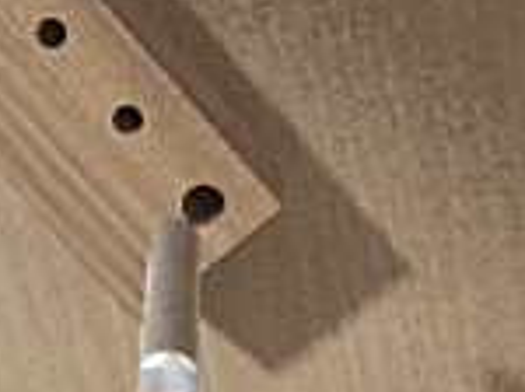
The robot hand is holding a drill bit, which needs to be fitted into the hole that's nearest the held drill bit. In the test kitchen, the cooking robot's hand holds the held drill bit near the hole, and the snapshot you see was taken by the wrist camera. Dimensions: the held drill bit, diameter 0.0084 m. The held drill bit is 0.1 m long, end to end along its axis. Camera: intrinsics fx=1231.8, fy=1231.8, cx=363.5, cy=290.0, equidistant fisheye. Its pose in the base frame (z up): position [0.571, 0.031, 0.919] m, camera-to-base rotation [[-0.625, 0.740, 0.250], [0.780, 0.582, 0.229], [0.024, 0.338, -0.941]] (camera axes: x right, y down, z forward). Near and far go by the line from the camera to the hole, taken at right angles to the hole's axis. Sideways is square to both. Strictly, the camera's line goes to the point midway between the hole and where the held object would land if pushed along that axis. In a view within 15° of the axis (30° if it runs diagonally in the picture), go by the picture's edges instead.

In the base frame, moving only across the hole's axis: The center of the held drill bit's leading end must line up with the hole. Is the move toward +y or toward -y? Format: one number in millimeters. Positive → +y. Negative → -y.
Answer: 3.2
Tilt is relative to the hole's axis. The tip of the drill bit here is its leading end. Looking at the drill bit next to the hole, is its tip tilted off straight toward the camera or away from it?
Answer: Its tip is tilted off toward the camera.
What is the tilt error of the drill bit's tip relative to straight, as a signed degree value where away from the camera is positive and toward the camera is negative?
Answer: -5.7°
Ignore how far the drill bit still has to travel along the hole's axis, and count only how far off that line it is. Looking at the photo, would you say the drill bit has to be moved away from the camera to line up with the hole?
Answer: Yes
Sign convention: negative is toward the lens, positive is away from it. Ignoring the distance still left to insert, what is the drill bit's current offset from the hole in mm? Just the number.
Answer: -2.5
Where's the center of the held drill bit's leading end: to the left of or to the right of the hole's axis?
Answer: Left
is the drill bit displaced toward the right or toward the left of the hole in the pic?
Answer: toward the left
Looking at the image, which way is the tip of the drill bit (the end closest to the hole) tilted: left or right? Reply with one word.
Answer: left
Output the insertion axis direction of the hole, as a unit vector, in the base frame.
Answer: [0.00, 0.00, -1.00]
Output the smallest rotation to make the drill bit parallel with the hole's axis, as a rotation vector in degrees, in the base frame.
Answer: [9, -3, 0]
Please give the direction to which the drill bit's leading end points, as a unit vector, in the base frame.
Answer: [-0.06, -0.16, -0.99]
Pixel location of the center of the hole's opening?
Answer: (203, 206)
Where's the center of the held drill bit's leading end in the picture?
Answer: (175, 239)
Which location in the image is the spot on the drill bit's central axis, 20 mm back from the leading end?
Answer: (172, 295)
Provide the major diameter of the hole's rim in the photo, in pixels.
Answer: 45
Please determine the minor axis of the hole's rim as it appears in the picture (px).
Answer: 43
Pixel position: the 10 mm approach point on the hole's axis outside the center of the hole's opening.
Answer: (198, 220)
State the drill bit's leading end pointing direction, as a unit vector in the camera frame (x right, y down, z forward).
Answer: [-0.11, -0.47, 0.88]
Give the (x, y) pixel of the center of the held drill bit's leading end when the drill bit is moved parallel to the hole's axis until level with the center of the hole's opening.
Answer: (195, 189)
